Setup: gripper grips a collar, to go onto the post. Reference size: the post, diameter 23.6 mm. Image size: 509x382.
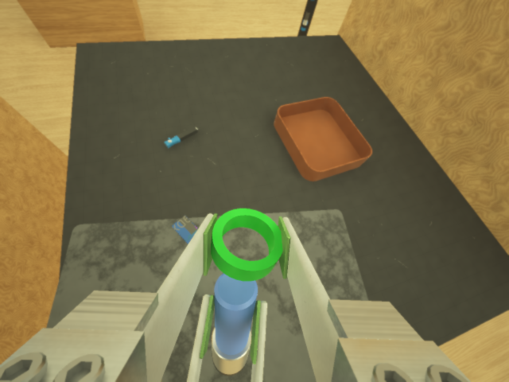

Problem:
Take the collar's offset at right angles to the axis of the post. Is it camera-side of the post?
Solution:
No.
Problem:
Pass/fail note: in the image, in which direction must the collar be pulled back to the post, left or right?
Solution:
Left
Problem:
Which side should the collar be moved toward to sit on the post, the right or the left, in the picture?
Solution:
left
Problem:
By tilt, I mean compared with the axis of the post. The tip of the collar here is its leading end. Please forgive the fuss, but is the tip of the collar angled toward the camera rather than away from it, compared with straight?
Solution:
No
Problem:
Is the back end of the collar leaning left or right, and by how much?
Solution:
Right, 8°
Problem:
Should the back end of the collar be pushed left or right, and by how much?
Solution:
Left, 8°
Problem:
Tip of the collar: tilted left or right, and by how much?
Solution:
Left by 8°
